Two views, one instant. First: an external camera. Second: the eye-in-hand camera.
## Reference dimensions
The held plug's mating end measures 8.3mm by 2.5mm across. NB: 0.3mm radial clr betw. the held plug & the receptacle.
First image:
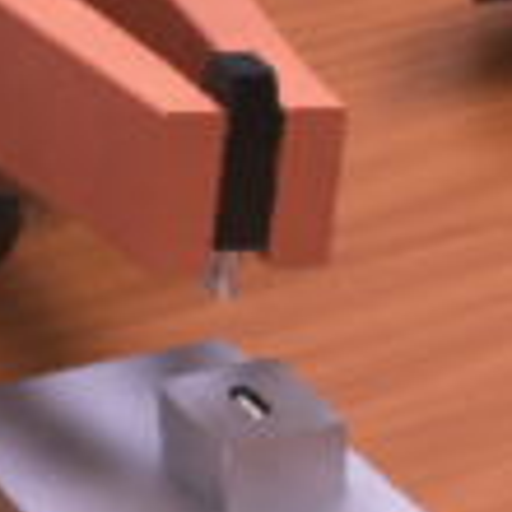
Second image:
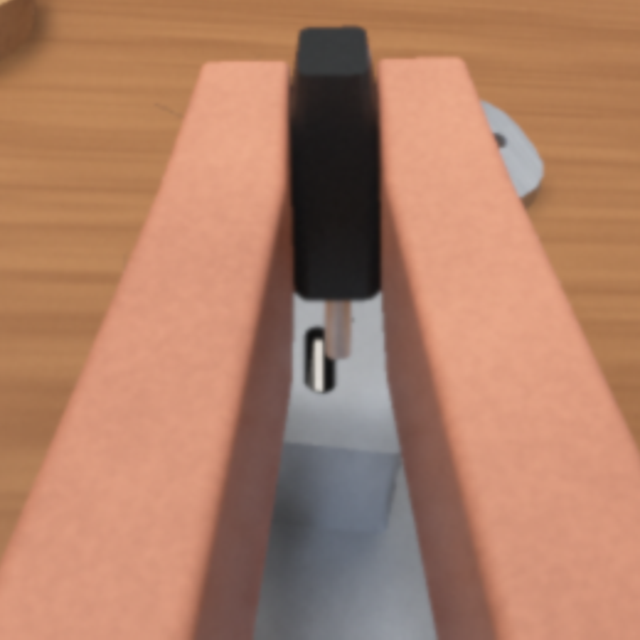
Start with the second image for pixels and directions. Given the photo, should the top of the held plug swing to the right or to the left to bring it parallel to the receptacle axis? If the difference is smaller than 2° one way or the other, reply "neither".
right
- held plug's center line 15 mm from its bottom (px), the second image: (335, 188)
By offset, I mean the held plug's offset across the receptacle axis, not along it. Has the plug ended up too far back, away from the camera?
No
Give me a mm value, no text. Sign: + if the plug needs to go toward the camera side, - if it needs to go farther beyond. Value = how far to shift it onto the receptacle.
-8.2
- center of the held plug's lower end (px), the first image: (216, 291)
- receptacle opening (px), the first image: (249, 401)
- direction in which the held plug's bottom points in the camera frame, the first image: [-0.11, 0.91, 0.40]
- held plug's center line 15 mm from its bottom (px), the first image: (230, 172)
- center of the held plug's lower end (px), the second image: (338, 329)
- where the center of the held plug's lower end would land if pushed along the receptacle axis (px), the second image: (321, 424)
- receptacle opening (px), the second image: (320, 358)
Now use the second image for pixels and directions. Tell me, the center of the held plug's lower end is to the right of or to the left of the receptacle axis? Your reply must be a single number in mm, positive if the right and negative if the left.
+1.2
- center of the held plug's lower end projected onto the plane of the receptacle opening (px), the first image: (221, 376)
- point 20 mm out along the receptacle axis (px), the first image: (241, 245)
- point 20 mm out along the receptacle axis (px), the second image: (349, 191)
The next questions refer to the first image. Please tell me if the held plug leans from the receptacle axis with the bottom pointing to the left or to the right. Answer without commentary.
left
